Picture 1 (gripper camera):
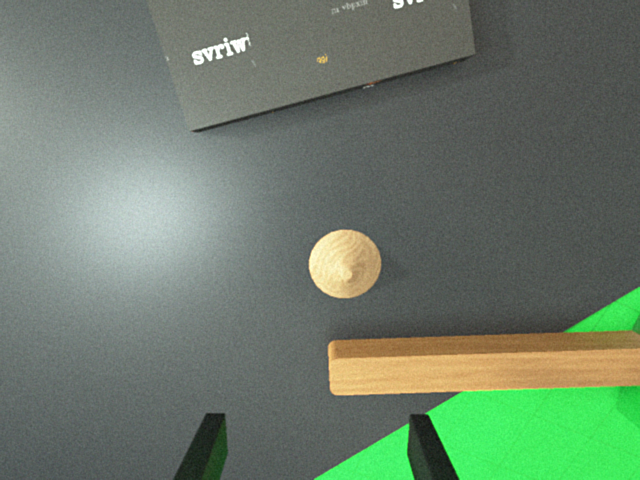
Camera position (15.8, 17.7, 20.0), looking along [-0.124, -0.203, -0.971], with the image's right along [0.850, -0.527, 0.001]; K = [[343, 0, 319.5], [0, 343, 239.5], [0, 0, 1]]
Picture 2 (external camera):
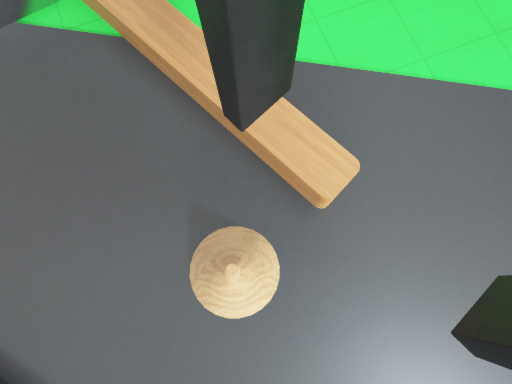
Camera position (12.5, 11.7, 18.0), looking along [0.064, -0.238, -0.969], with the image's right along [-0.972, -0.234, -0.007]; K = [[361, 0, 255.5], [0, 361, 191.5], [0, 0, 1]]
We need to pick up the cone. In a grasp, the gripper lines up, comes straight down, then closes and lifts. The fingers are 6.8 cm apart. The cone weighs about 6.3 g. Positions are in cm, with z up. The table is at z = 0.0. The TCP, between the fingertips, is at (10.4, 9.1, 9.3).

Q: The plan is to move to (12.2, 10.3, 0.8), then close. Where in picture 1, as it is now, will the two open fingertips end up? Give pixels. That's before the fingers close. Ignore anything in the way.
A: (276, 295) and (389, 296)

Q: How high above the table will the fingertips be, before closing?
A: 0.8 cm

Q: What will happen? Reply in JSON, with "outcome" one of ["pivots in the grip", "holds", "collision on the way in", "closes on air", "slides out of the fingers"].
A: {"outcome": "slides out of the fingers"}
